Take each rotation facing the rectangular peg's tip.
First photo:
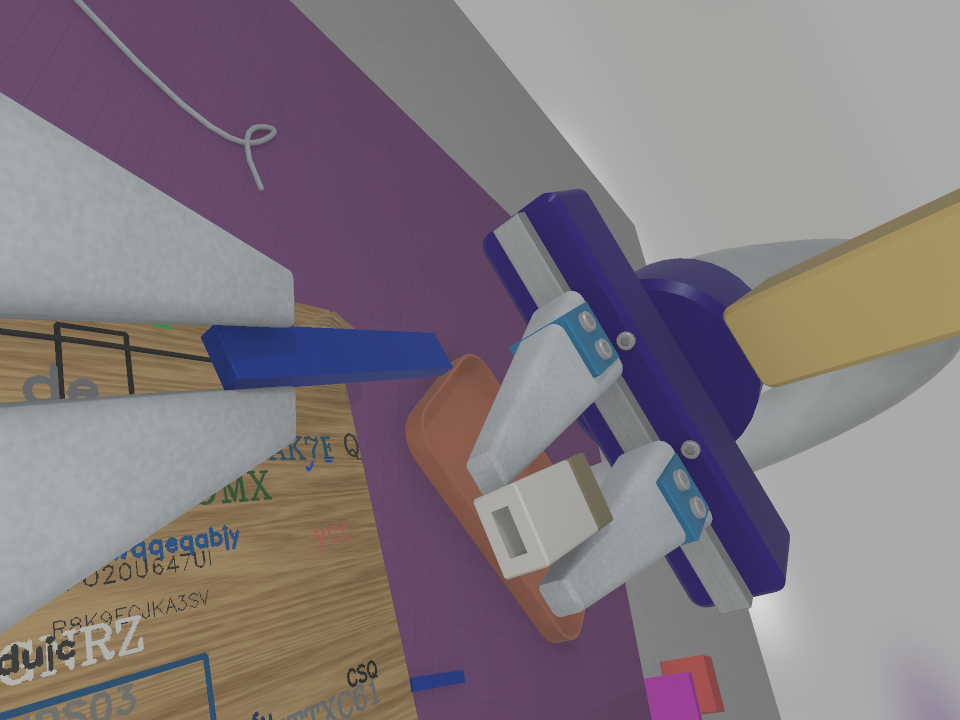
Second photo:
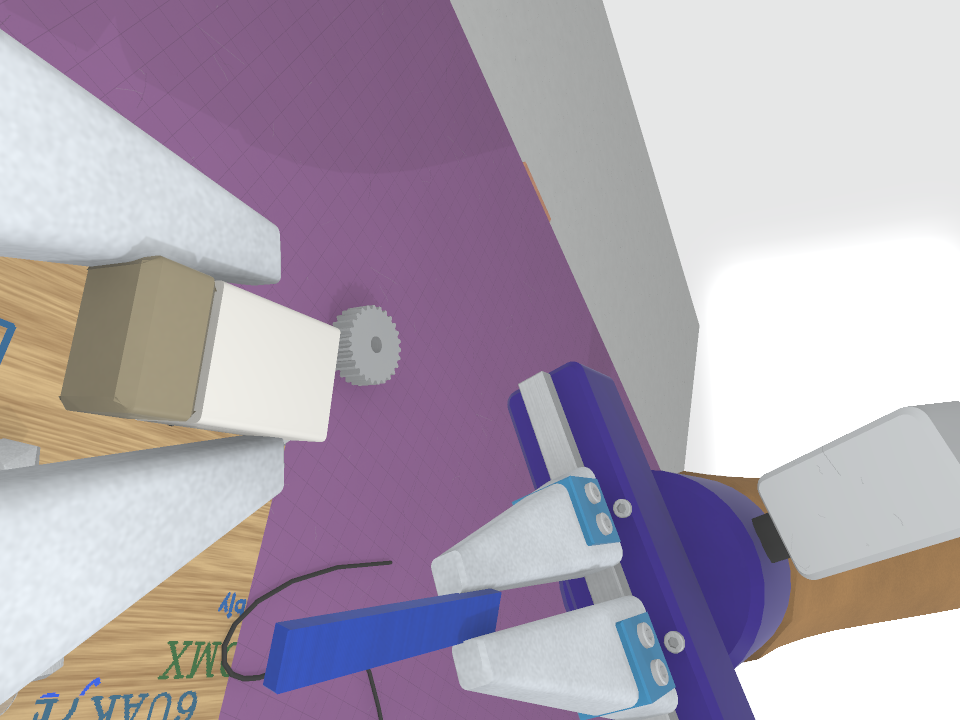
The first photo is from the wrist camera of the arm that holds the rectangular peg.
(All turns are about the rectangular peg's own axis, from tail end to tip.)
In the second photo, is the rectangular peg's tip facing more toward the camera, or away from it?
Toward

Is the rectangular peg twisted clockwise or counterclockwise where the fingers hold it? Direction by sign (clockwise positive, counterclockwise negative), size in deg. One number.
+32
